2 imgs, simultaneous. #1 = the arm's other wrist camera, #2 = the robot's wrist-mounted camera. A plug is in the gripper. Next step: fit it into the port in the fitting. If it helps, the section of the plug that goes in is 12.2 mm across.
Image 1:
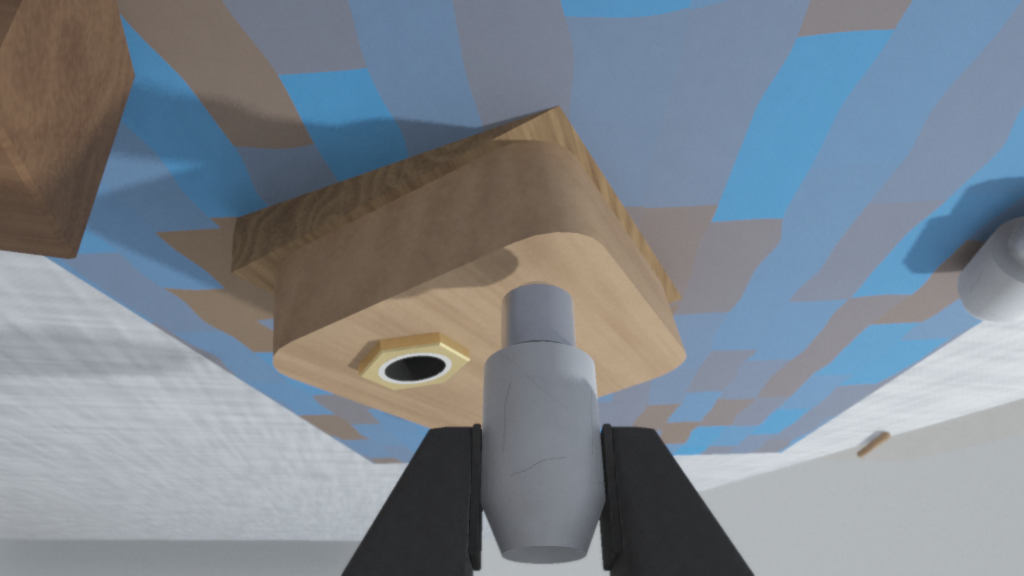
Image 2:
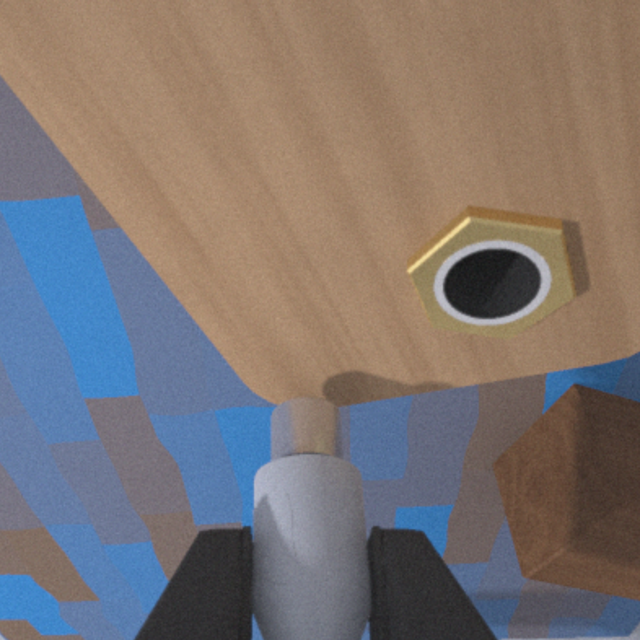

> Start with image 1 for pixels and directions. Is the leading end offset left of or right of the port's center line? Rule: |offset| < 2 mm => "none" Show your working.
Leading end at [537, 295], port at [415, 368]
Gap along the axis ≈ 3.4 mm
Pushed straight in, it lands at [533, 278]
Its miss has a component of 129.4 px right
Scale that way ≈ 5.22 px/mm
Offset = 129.4 / 5.22 = 24.8 mm
So: Right

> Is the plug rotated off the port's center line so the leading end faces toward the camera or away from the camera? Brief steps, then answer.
If it were straight, the plug would be seen about 61° from end-on
It's seen about 56° from end-on
Its tail end leans 61 - 56 = 5° toward the camera, so its leading end points away from the camera
So: Away

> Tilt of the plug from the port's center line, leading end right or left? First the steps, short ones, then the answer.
Leading end at [537, 295]
30 mm back along its center line: [541, 468]
If it were straight, that would be at [576, 469]
The difference has a component of 35.5 px left
At about 6.83 px/mm, that's 35.5 / 6.83 = 5.2 mm
Its tail end leans asin(5.2 / 30) = 10° that way, so its leading end points right
So: Right

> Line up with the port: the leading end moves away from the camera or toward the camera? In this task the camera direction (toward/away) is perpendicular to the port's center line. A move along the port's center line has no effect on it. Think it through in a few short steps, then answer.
Image 1: leading end at [537, 295], port at [415, 368]
Image 2: leading end at [306, 407], port at [491, 285]
Let g be the gap along the axis, d the offset away from image 1's camera, and s the offset to the right in image 1
s ≈ 24.8 mm
In image 1 it looks -9.8 mm out along the axis: 0.91 g + 0.41 d - 0.04 s = -9.8
In image 2 it looks 18.4 mm out along the axis: 0.66 g - 0.72 d - 0.2 s = 18.4
Solving: g = 3.5 mm, d = -29.2 mm
So: Away
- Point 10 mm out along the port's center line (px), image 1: [420, 413]
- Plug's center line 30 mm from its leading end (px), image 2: [310, 577]
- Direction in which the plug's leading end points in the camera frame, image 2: [0.00, -0.83, 0.56]
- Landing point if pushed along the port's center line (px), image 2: [308, 393]
